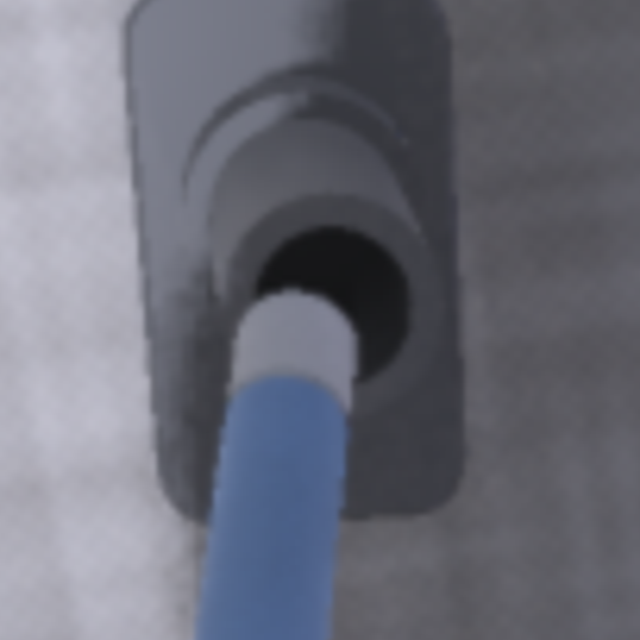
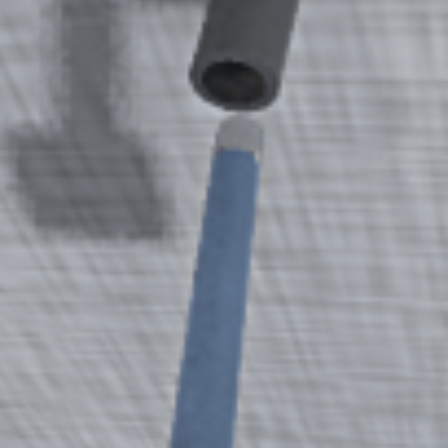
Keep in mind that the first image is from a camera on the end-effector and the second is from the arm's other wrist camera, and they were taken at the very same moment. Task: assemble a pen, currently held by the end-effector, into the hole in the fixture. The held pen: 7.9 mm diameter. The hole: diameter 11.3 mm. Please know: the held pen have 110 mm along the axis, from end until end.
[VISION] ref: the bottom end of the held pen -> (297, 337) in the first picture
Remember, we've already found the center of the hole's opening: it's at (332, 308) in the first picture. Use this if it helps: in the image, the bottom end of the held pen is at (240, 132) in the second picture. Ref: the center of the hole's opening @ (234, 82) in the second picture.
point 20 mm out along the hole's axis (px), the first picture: (351, 371)
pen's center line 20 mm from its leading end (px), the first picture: (276, 509)
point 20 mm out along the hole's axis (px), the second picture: (211, 176)
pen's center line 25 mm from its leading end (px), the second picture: (228, 220)
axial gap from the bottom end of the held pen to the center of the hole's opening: 10.4 mm
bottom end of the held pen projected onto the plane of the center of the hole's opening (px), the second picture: (251, 85)
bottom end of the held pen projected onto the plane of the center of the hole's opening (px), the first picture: (289, 305)
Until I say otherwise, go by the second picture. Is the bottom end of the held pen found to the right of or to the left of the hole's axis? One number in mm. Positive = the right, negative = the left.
3.0
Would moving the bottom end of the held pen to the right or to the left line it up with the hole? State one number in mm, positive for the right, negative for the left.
-3.0
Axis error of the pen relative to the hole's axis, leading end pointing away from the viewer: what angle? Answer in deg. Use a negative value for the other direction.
21
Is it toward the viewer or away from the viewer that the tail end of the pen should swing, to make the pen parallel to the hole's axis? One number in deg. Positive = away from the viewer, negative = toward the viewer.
21
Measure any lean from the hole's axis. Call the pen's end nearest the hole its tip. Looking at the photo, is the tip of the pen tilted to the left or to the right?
To the left.
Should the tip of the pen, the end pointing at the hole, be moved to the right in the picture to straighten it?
Yes
